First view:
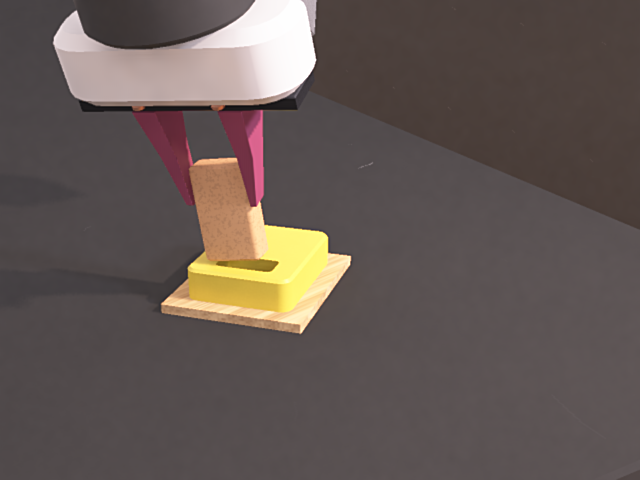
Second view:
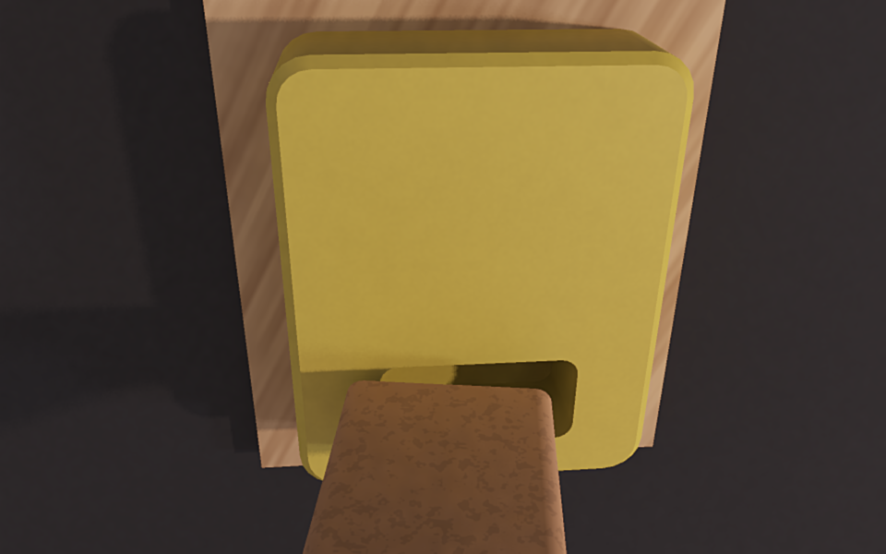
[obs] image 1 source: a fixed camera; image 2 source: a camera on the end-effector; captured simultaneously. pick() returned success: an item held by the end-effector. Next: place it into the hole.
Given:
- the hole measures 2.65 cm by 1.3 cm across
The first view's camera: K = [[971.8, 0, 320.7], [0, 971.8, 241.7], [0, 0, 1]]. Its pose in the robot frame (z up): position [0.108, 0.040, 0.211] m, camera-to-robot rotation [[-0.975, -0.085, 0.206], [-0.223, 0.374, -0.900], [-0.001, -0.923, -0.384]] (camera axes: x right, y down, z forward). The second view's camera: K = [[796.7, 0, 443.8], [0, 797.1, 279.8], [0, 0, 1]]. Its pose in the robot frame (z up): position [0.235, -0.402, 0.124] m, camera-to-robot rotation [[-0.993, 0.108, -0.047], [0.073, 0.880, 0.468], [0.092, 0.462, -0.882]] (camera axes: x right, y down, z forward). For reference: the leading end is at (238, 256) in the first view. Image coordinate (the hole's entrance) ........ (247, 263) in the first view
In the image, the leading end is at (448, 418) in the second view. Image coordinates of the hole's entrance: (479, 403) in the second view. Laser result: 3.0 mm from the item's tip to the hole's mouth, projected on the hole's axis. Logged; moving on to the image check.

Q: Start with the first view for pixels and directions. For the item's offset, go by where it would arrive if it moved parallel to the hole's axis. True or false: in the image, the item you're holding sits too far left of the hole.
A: True

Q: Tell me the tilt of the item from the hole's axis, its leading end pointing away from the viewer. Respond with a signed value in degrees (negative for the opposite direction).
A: -3

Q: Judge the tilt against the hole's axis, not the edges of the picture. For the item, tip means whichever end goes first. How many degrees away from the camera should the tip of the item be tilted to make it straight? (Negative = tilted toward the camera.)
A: 3°

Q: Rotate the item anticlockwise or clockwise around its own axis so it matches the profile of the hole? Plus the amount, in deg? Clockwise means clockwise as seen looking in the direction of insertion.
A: 0°

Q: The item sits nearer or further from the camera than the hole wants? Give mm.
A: Further, 1.7 mm.

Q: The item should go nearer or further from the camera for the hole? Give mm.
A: Nearer, 1.7 mm.

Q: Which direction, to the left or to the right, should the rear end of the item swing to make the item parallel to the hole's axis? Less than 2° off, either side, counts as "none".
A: Right

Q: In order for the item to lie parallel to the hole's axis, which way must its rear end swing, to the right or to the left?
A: Right
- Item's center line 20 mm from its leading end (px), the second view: (438, 533)
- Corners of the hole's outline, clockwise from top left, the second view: (379, 368), (579, 359), (571, 436), (382, 446)
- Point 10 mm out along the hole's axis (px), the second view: (489, 452)
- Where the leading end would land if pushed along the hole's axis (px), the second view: (446, 405)
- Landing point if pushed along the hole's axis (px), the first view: (238, 262)

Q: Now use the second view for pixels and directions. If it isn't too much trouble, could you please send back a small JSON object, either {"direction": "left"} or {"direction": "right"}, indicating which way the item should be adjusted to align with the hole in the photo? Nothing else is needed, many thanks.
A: {"direction": "right"}

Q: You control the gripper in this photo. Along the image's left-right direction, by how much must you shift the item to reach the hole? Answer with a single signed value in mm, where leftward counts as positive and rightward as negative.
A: -4.4 mm

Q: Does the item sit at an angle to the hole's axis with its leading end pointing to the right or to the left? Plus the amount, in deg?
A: Right, 9°
